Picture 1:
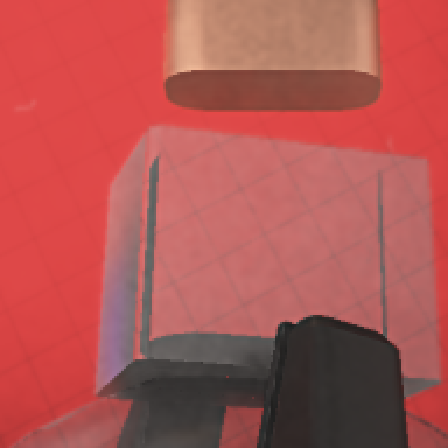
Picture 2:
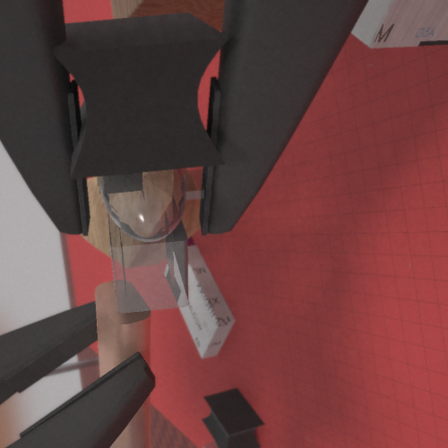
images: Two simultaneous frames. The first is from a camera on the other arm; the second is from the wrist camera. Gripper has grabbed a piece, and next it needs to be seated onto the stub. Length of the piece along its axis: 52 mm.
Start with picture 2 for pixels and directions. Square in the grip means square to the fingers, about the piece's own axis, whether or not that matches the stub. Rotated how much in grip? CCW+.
+5.6°
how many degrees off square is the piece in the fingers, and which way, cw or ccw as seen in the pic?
5.6° ccw
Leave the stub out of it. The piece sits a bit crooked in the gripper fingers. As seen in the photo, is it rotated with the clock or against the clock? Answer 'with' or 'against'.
against
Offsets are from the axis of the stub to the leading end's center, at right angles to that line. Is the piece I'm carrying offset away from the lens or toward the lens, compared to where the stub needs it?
It's offset away from the lens.
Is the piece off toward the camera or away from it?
away
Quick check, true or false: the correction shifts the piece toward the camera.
True
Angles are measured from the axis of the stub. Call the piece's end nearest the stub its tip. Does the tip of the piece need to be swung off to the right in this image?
No.
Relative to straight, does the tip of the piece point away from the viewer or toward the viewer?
away
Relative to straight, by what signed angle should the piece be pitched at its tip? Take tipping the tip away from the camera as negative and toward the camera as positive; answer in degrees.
+1.6°
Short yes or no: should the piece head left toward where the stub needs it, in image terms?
Yes
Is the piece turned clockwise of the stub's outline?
Yes.
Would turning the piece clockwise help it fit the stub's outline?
No.
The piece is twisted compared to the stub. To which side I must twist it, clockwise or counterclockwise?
Counterclockwise
